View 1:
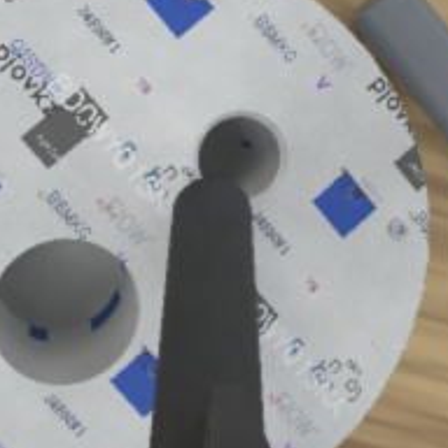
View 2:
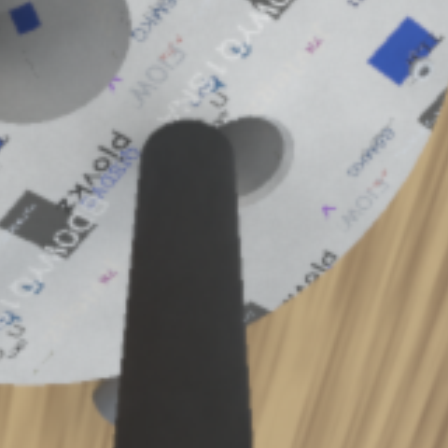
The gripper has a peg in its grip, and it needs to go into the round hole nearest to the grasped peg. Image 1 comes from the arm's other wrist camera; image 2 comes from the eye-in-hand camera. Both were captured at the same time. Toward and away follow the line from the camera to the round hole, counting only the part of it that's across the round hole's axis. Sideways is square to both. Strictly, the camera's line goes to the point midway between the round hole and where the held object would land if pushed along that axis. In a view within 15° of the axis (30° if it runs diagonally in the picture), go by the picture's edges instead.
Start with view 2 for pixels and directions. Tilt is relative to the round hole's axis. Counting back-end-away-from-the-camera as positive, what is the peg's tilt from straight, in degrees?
-17 degrees
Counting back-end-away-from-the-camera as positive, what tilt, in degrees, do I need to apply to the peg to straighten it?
17 degrees
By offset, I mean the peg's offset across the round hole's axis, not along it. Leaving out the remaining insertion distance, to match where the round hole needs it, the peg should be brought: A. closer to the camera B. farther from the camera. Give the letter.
B
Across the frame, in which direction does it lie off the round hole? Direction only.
left
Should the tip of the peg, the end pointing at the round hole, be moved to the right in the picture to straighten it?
No
